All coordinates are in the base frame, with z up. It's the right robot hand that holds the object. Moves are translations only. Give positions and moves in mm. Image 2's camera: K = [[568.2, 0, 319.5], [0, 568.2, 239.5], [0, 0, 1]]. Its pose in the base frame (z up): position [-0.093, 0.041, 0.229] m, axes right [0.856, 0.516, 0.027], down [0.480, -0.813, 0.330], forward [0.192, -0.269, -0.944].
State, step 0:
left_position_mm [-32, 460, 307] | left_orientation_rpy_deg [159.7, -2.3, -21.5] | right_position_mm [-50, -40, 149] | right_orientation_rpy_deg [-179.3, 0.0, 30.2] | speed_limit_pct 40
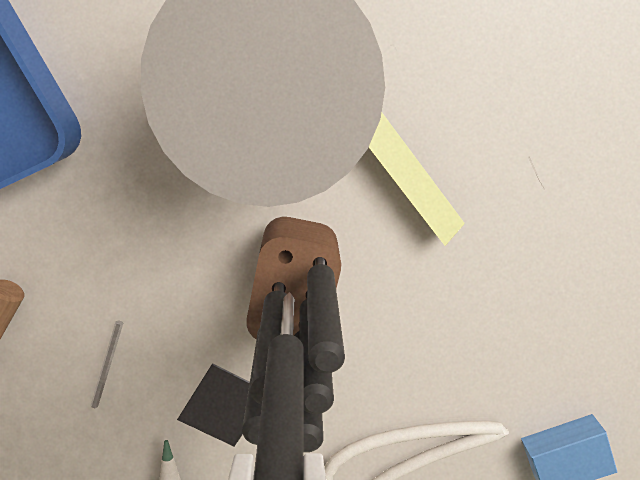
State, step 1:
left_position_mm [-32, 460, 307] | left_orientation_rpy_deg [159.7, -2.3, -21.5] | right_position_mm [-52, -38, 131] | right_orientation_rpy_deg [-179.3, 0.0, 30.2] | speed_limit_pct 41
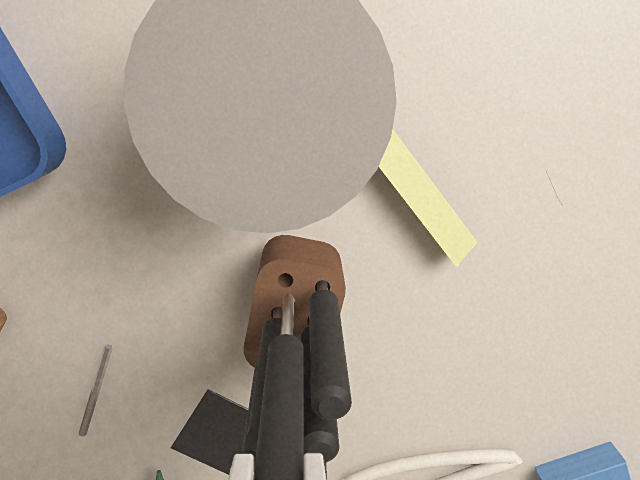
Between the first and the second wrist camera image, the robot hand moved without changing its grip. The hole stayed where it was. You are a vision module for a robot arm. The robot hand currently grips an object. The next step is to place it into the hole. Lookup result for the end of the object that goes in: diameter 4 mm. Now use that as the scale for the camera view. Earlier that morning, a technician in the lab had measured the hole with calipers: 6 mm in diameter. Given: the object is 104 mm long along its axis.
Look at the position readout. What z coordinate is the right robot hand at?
131 mm
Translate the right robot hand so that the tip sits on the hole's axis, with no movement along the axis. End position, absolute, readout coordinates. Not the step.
[-54, -37, 131]
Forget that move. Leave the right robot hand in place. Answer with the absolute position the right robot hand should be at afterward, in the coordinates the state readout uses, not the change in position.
[-52, -38, 131]
